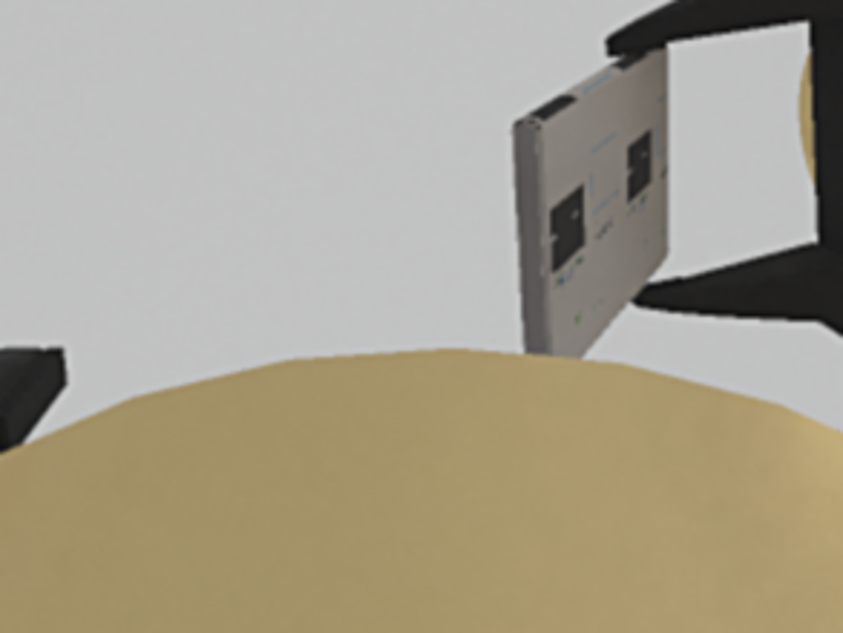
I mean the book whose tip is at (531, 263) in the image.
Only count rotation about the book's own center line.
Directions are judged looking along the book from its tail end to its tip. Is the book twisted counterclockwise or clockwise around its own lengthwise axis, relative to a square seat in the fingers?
Counterclockwise
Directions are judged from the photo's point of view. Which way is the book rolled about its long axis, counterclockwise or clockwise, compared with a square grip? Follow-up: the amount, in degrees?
Clockwise, 4 degrees
